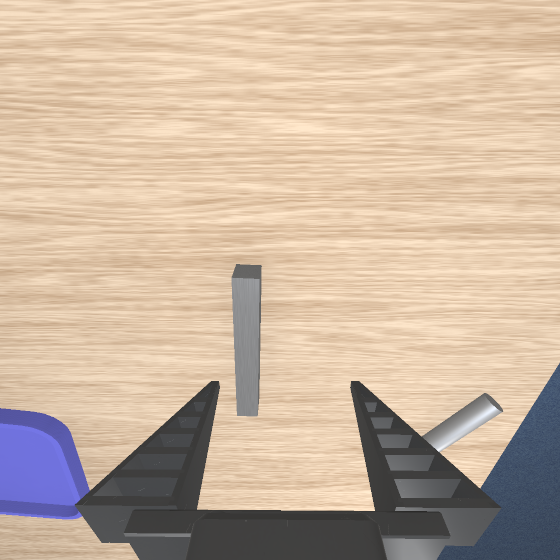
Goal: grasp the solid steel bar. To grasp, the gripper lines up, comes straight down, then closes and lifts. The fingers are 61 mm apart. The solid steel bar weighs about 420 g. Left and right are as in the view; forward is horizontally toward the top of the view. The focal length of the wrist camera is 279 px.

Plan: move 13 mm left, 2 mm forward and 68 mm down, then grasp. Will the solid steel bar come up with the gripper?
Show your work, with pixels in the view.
Open fingertips: (219, 302) and (310, 301)
Their height above the table: 23 mm
Way in: clear.
Between the pads: nothing. They close 2 mm short of it.
Answer: No.

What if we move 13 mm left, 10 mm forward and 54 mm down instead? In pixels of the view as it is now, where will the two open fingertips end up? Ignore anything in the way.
(214, 302) and (313, 302)

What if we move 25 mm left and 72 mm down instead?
(204, 300) and (292, 300)

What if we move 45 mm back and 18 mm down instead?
(233, 412) and (335, 412)

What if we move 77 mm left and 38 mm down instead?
(101, 330) and (204, 330)

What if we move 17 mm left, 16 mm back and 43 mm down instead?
(209, 347) and (306, 346)

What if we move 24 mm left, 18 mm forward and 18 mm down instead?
(174, 329) and (298, 329)

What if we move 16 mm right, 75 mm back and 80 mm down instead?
(266, 371) and (339, 371)

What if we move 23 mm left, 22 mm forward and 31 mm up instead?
(125, 412) and (309, 412)
